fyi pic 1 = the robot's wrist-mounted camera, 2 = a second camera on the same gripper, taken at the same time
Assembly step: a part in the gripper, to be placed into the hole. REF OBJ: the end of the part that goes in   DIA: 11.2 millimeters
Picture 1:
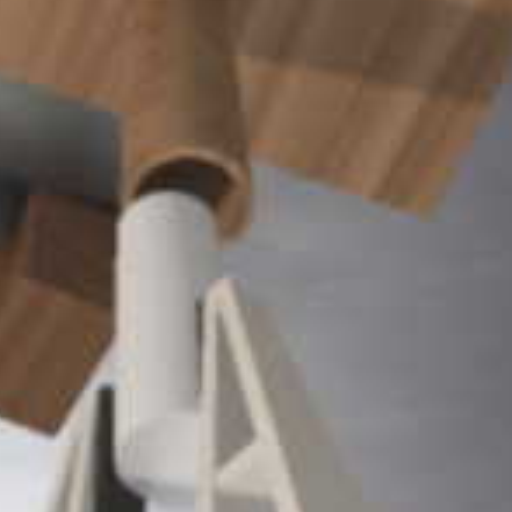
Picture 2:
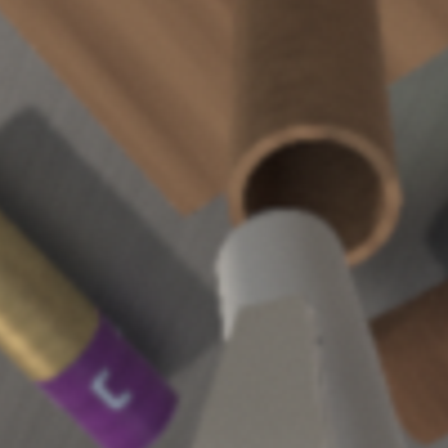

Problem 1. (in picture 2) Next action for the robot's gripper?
Swing the part's tail end 7.0 degrees left and 2.4 degrees toward the camera, pivoting on its tip. Shift the part 3 mm right and 1 mm toward the camera. Then push it straight in.
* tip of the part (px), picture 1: (167, 230)
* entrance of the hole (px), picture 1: (187, 205)
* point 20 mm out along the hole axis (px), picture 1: (193, 318)
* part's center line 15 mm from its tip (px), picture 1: (174, 335)
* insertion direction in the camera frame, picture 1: [0.00, -0.38, 0.92]
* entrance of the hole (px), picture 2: (313, 200)
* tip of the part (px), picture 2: (280, 263)
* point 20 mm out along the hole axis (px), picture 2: (319, 344)
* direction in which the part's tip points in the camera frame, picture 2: [-0.12, -0.42, 0.90]
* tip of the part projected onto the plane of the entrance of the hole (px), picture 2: (279, 210)
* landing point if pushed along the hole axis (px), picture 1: (166, 190)
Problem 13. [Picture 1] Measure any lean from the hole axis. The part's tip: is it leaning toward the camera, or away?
toward
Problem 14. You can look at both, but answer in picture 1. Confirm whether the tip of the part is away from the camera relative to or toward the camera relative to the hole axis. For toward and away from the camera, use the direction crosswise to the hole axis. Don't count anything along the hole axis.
toward
